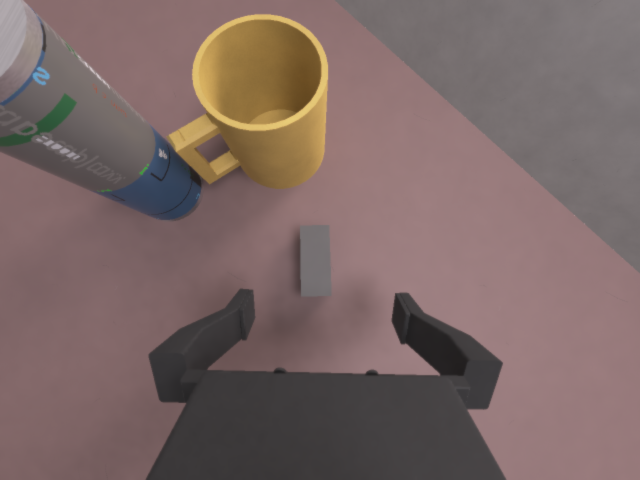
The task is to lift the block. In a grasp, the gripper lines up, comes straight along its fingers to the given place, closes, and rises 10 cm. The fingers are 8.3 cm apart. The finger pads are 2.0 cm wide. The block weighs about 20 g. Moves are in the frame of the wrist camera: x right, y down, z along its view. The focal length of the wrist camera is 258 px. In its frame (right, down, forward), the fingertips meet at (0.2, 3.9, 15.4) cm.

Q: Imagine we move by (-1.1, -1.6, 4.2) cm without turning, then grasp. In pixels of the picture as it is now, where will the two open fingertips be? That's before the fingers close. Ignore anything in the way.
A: (254, 269) and (363, 272)

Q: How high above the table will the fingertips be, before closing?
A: 0.7 cm

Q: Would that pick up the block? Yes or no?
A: Yes

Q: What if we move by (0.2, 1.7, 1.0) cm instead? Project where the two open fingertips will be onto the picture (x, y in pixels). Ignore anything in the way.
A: (261, 326) and (391, 329)
